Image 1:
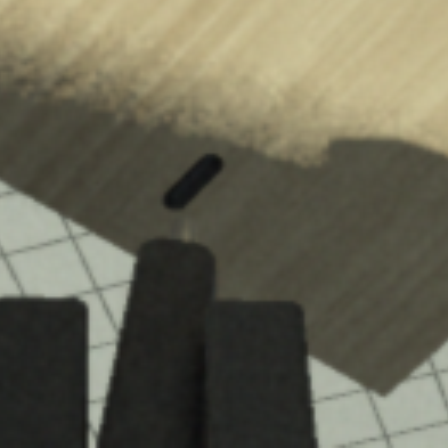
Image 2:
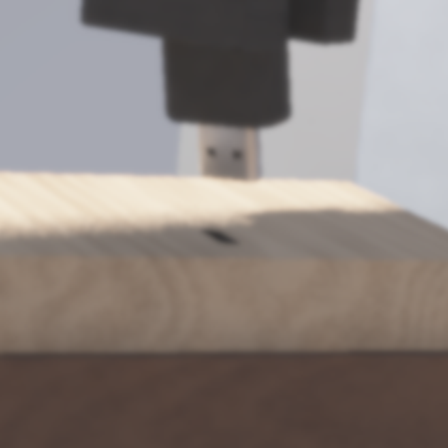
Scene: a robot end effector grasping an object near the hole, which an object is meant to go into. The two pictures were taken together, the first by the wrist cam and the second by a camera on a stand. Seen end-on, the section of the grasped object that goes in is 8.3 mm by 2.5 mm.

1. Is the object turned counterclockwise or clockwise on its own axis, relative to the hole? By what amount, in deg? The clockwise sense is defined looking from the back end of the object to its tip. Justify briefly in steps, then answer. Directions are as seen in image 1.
Across its tip, its midline runs from (172, 248) to (198, 251)
Matched to the hole, that would run from (174, 242) to (195, 257)
So it's rolled about 36° counterclockwise
=> counterclockwise, 36°
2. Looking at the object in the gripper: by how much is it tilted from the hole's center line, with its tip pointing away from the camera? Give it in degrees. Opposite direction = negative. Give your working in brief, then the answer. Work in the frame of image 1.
Tip at (185, 250)
20 mm back along its center line: (156, 419)
If it were straight, that would be at (188, 437)
The difference has a component of 15.2 px towards the camera
At about 8.6 px/mm, that's 15.2 / 8.6 = 1.8 mm
Its back end leans asin(1.8 / 20) = 5° that way, so its tip points away from the camera
=> 5
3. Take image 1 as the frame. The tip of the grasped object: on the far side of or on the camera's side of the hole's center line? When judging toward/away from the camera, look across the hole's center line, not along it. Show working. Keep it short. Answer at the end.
Image 1: tip at (185, 250), hole at (192, 182)
Image 2: tip at (231, 178), hole at (220, 236)
Let g be the gap along the axis, d the offset away from image 1's camera, and s the offset to the right in image 1
s ≈ -0.9 mm
In image 1 it looks 6.0 mm out along the axis: 0.69 g + 0.73 d = 6.0
In image 2 it looks 7.0 mm out along the axis: 0.98 g - 0.1 d + 0.17 s = 7.0
Solving: g = 7.4 mm, d = 1.2 mm
=> far side
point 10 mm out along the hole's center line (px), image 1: (194, 261)
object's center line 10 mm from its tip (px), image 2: (227, 95)
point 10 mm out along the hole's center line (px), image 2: (228, 154)
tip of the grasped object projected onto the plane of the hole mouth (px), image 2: (225, 239)
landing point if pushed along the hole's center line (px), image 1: (184, 192)
